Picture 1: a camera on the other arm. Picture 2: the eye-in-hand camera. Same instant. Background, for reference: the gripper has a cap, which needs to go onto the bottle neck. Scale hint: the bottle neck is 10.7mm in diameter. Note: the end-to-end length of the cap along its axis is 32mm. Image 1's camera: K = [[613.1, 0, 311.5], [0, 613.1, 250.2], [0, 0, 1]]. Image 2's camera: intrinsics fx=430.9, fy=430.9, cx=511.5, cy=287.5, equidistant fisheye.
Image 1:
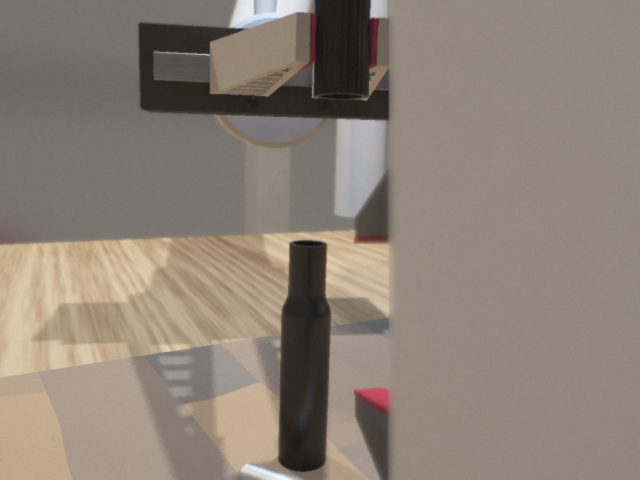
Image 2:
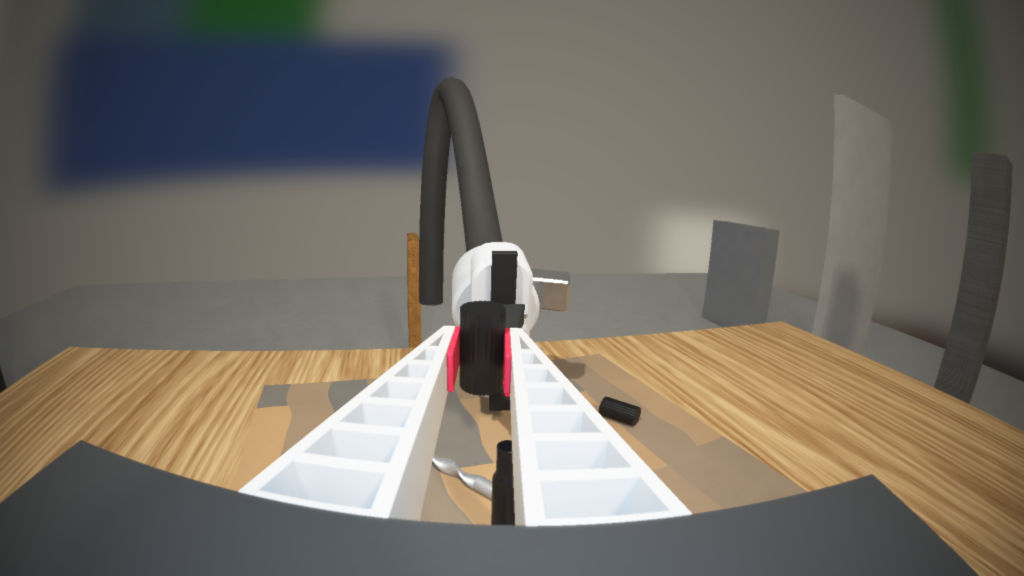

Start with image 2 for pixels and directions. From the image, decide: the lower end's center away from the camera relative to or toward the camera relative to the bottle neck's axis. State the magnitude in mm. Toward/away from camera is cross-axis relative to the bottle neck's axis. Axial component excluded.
toward, 19.4 mm
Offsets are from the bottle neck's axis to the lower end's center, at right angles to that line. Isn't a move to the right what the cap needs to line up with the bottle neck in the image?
Yes
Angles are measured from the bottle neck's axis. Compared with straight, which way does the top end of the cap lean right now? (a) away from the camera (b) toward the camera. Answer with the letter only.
b
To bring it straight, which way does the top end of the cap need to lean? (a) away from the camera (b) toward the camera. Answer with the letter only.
a
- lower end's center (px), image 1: [341, 96]
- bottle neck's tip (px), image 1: [308, 243]
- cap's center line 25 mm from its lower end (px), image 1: [342, 10]
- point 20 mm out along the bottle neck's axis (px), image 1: [310, 171]
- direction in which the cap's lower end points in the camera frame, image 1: [-0.01, 0.99, 0.13]
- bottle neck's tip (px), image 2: [508, 445]
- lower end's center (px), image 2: [481, 384]
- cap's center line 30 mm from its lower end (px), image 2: [482, 312]
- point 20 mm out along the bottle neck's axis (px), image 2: [509, 409]
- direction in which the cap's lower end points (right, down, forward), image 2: [-0.05, 0.96, 0.28]
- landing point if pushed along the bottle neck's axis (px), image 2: [480, 469]
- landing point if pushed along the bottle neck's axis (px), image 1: [336, 232]
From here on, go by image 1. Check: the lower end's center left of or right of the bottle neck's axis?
right
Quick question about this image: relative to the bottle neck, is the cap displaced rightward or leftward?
It's displaced rightward.
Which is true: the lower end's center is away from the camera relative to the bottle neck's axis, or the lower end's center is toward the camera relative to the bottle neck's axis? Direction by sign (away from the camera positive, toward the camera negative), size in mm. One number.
+21.4
